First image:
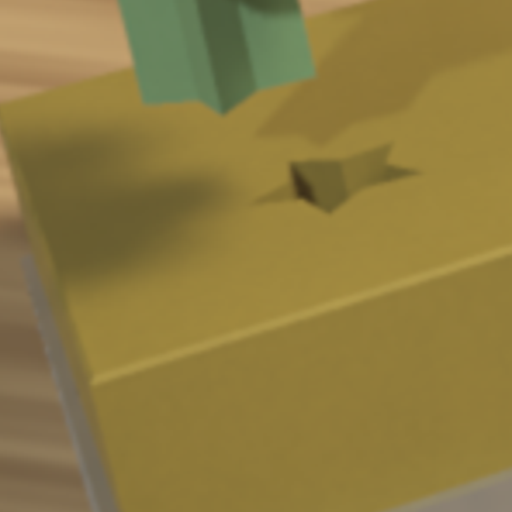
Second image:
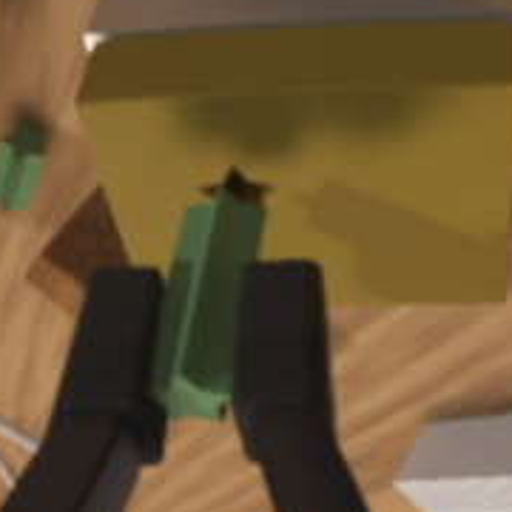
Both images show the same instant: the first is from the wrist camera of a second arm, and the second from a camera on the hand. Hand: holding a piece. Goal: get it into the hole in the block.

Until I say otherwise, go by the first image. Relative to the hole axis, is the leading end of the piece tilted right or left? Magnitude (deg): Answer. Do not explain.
Left, 1 deg
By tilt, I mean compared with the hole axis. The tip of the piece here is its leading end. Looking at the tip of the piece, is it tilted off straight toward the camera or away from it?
Away
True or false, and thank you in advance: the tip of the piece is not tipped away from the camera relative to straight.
False
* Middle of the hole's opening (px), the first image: (336, 178)
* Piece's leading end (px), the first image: (232, 80)
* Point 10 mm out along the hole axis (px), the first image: (303, 38)
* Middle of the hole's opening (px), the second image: (239, 195)
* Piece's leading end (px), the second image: (228, 216)
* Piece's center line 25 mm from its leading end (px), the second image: (195, 370)
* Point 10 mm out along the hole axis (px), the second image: (232, 248)
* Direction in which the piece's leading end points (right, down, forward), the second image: [0.08, -0.82, 0.56]
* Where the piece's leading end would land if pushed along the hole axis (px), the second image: (234, 170)
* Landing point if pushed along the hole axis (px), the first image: (261, 199)
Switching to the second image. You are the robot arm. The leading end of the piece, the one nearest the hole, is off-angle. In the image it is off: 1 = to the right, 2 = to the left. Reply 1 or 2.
1
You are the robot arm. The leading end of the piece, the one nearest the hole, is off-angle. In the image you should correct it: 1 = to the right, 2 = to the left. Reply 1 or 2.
2
